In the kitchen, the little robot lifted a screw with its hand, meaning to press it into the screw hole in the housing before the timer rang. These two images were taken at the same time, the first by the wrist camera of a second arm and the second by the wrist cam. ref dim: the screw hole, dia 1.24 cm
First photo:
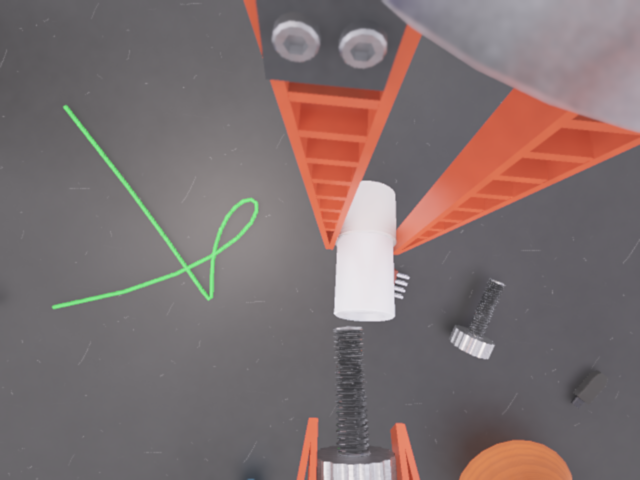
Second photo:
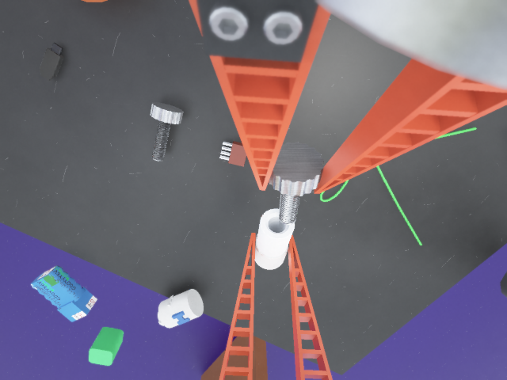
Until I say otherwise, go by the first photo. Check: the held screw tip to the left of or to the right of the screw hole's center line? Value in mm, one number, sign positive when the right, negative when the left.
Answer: -6.3
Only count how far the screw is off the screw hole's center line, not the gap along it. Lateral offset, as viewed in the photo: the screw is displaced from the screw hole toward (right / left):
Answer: Left
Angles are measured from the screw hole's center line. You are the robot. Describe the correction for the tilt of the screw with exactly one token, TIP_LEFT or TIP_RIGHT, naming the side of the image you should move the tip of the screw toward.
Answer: TIP_RIGHT
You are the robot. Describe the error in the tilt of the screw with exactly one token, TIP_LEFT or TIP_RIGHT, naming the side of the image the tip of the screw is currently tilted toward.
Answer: TIP_LEFT
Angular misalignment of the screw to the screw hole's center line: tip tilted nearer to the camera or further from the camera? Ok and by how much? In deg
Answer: nearer, 3.0°
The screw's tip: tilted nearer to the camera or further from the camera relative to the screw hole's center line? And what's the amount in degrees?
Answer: nearer, 3.0°
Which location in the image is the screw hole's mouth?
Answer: [364, 316]
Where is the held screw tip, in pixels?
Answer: [347, 328]
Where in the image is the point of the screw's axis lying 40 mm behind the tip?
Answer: [353, 445]
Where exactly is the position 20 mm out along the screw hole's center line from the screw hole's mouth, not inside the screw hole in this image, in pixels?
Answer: [363, 370]
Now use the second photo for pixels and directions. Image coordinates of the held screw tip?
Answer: [287, 217]
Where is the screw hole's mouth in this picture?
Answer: [277, 223]
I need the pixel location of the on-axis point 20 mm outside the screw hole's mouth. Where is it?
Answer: [281, 207]
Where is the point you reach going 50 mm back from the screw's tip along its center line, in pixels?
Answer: [294, 165]
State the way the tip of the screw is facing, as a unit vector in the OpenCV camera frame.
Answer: [0.02, 0.62, 0.78]
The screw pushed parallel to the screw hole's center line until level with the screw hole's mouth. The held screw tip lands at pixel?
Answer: [286, 221]
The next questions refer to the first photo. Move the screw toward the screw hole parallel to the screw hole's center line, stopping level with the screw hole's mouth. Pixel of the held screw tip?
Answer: [348, 315]
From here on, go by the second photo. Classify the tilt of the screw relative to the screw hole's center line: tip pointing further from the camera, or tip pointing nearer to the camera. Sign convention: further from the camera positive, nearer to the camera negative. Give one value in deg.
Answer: -0.9
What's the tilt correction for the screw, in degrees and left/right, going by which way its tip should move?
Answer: 5.2° left
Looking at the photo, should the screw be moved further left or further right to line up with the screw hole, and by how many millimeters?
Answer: Further left, 5.3 mm
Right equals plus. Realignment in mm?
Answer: -5.3 mm
